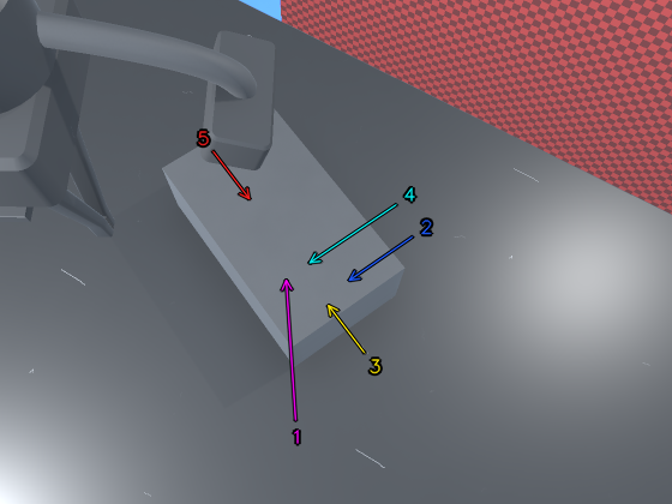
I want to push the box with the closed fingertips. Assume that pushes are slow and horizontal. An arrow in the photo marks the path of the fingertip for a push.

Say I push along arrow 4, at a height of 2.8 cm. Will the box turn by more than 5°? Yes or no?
Yes
